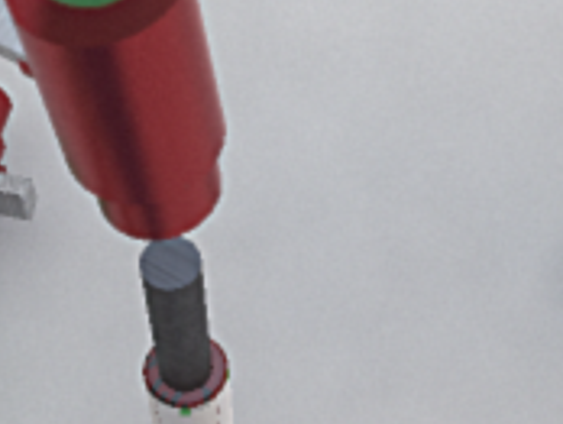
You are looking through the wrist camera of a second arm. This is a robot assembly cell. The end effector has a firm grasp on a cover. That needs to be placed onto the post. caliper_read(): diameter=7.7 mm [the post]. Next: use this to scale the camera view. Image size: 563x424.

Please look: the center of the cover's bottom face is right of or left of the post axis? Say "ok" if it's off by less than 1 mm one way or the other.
ok
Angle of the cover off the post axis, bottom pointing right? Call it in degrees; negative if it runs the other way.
5.0
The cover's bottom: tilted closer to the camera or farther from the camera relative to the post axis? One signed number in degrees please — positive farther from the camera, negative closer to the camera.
-2.6
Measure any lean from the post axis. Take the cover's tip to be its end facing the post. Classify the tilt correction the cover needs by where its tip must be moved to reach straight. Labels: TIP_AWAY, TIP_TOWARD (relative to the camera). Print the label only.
TIP_AWAY
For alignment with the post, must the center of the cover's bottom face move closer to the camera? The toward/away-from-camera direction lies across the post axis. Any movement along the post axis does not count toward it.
no
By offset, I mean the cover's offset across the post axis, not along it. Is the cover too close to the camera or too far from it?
Too close
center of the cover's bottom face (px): [160, 189]
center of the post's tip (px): [170, 262]
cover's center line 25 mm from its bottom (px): [115, 39]
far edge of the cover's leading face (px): [153, 139]
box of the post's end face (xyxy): [139, 235, 201, 289]
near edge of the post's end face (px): [174, 289]
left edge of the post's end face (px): [139, 266]
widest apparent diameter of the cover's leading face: 126 px
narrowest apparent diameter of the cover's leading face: 102 px
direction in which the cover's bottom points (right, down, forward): [0.14, 0.49, 0.86]
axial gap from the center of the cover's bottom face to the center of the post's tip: 19.9 mm
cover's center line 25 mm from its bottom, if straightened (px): [139, 45]
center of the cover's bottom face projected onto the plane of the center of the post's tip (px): [172, 278]
